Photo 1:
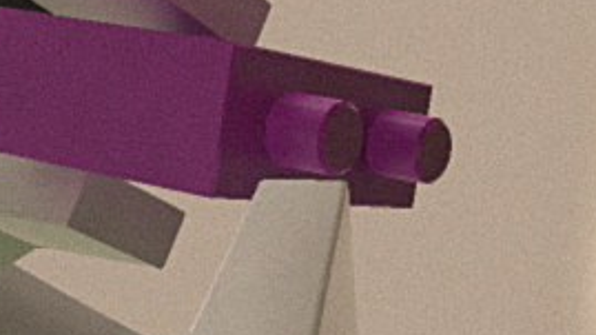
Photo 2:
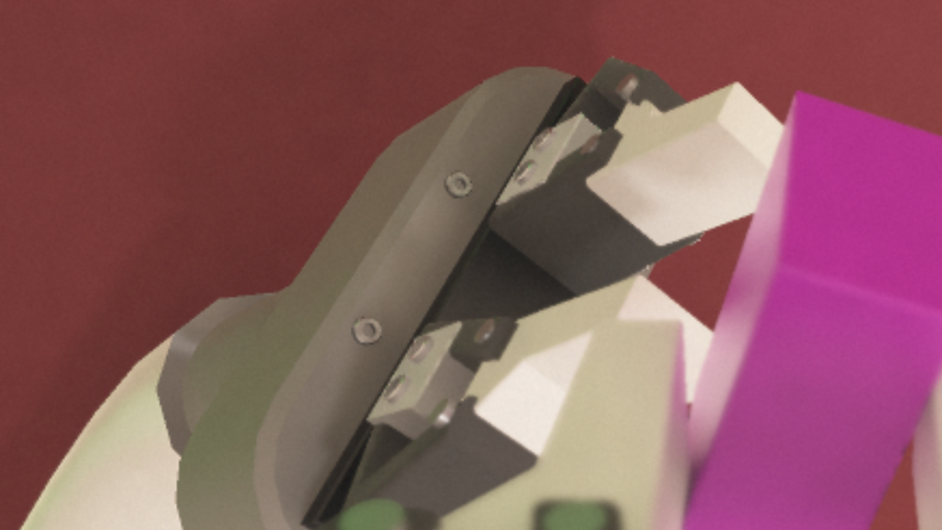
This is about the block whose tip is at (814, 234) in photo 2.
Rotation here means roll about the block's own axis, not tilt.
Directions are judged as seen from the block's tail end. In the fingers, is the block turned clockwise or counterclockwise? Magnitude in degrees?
clockwise, 17°
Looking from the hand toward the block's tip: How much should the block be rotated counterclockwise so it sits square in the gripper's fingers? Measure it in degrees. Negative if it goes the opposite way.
+17
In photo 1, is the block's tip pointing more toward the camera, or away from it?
toward
